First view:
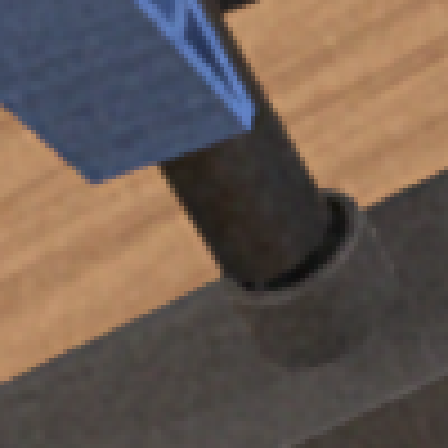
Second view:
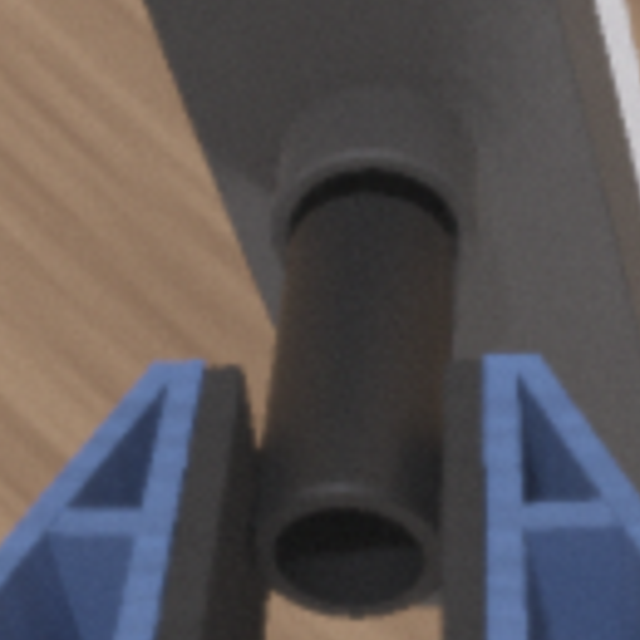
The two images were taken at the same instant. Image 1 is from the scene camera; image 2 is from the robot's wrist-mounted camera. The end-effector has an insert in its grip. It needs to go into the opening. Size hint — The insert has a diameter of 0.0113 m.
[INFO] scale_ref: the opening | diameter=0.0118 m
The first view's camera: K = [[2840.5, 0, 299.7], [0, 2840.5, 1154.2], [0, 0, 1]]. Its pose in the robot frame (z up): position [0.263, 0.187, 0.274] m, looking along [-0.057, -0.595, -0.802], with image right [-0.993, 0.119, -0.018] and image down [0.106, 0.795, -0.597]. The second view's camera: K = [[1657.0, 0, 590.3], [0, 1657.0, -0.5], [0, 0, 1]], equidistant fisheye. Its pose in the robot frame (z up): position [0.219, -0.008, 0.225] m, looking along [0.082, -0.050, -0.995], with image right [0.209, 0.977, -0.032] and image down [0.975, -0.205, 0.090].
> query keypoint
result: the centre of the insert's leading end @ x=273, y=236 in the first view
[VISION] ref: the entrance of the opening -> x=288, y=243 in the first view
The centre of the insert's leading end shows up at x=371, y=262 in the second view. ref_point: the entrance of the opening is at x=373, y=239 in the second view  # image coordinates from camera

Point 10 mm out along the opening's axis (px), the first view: x=239, y=159
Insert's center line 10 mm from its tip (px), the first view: x=223, y=151
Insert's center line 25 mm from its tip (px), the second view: x=350, y=535
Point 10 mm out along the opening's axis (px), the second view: x=365, y=335
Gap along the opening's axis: 1.1 mm
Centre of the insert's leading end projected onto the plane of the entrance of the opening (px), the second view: x=372, y=251
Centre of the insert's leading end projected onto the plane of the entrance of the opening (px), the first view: x=278, y=245

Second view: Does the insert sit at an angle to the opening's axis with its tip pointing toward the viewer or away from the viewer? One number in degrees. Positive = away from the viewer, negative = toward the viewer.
0

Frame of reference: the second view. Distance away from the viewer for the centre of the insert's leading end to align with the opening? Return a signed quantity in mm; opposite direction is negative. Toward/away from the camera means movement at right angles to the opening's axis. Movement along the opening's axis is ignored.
-1.1
